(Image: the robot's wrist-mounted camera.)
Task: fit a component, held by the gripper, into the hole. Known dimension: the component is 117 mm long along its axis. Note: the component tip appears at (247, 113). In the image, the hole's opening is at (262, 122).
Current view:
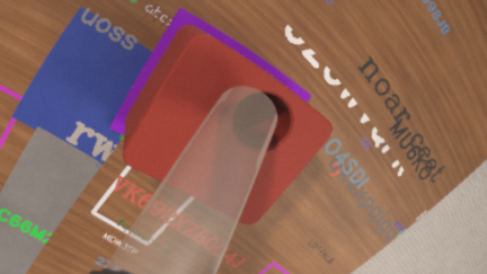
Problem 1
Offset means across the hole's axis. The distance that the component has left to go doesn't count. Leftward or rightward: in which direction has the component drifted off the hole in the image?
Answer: Leftward
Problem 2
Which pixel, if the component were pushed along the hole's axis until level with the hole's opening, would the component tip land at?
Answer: (241, 105)
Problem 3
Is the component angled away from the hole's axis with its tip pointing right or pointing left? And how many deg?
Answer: 26° right
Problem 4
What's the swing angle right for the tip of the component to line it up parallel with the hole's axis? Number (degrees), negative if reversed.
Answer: -26
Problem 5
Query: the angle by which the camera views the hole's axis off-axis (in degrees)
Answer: 26
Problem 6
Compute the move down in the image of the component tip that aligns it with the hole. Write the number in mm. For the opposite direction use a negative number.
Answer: 7.3
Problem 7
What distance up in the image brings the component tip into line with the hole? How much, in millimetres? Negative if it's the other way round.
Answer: -7.3
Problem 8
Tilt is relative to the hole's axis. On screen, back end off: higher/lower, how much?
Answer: Lower, 12°
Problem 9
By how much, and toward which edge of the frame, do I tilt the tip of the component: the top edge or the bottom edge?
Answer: 12° toward the bottom edge
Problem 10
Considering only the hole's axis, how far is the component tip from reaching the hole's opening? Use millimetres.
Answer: 10.8 mm
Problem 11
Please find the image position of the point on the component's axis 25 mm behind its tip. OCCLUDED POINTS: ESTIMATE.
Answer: (232, 140)
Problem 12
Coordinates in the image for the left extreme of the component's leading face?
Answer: (220, 105)
